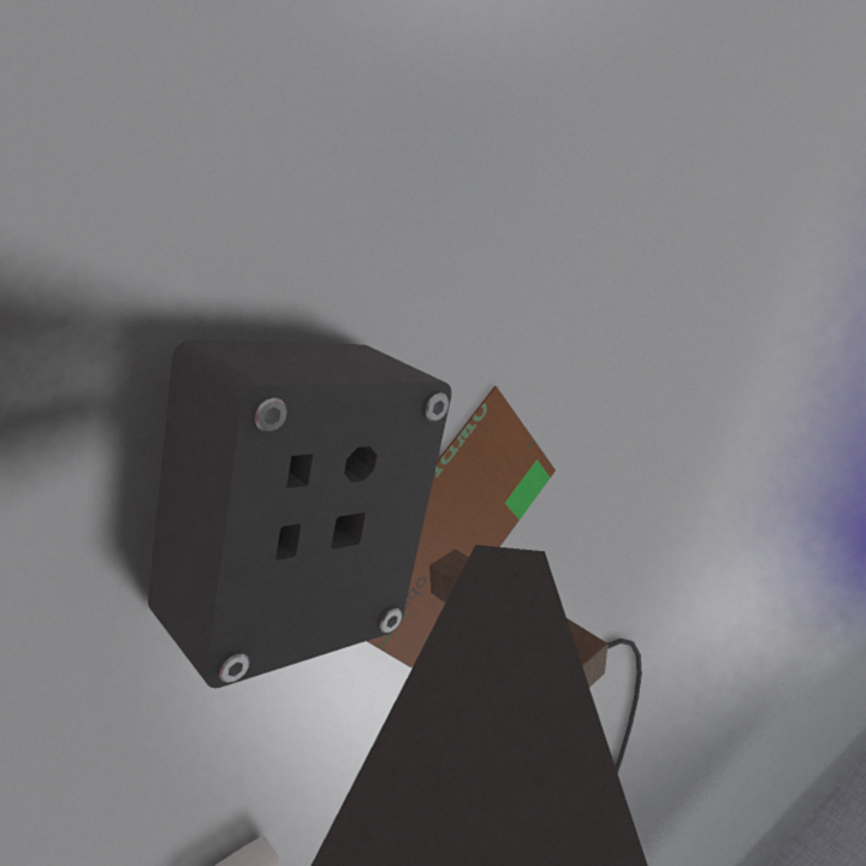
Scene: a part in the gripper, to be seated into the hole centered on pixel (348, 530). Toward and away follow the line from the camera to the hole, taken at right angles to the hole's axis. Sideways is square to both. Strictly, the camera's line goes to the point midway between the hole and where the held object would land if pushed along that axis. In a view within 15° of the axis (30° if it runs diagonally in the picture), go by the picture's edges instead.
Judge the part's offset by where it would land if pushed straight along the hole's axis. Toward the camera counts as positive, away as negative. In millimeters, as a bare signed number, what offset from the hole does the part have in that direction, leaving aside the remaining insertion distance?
3.8
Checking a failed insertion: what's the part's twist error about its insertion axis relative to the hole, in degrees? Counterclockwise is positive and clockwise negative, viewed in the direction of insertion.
18°
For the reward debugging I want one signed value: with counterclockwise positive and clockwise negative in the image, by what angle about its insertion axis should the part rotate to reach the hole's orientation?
-18°
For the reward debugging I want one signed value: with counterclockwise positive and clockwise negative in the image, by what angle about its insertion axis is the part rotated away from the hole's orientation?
18°
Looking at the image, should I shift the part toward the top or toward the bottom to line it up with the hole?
Shift it toward the bottom of the image.
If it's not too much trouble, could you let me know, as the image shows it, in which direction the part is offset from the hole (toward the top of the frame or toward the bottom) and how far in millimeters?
Toward the top of the frame, 5.2 mm
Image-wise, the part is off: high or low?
High
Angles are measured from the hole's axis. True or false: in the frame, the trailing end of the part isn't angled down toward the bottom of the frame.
True
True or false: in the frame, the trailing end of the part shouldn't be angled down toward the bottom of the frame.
False
